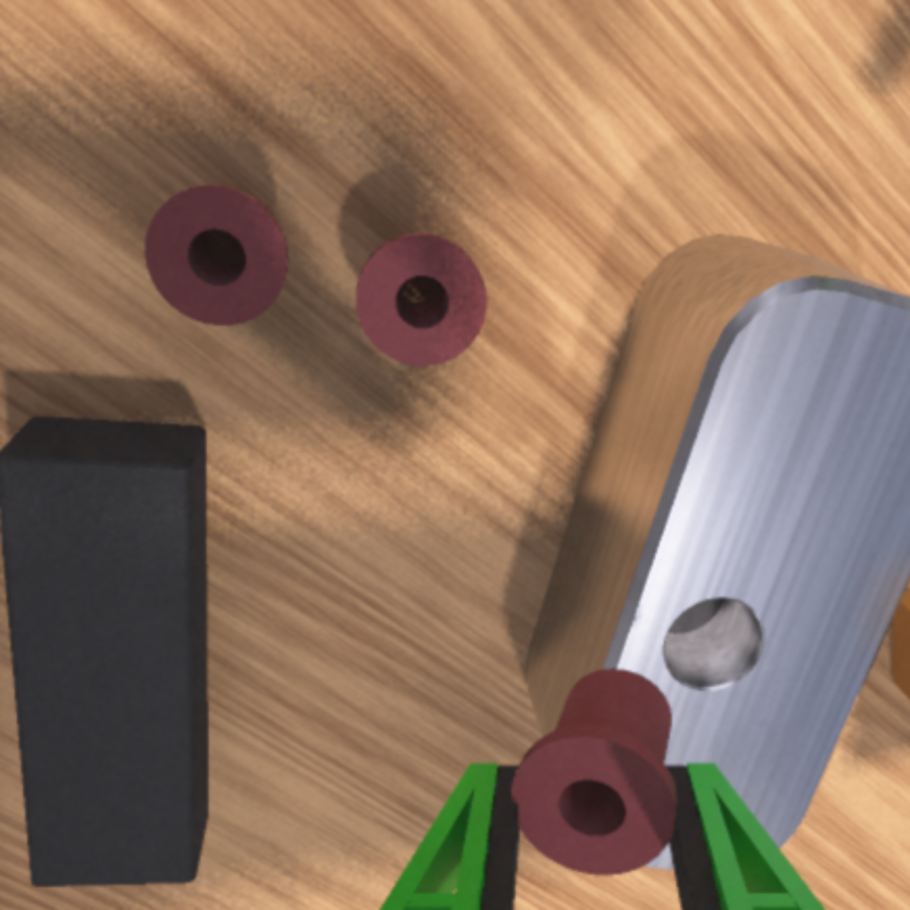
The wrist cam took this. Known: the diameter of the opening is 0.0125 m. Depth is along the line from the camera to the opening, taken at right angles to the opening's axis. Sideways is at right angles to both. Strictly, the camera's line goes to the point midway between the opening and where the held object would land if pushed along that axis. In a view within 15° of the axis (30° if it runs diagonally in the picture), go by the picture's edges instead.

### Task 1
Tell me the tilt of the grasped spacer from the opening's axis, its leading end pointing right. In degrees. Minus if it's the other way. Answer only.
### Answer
19
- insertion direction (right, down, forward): [-0.18, -0.39, 0.90]
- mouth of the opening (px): (714, 644)
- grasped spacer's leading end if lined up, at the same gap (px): (758, 715)
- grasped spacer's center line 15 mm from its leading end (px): (594, 801)
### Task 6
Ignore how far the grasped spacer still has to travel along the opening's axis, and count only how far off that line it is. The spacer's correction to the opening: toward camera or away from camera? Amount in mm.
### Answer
Away from camera, 8.5 mm.
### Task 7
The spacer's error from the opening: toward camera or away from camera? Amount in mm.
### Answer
Toward camera, 8.5 mm.
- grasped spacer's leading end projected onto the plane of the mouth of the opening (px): (588, 643)
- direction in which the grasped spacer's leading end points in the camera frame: [0.20, -0.38, 0.90]
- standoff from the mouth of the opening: 16.0 mm
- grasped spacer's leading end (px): (618, 715)
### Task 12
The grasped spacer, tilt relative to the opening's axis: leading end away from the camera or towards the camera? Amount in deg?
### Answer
away, 10°
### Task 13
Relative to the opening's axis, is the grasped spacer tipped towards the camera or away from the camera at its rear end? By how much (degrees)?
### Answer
towards, 10°
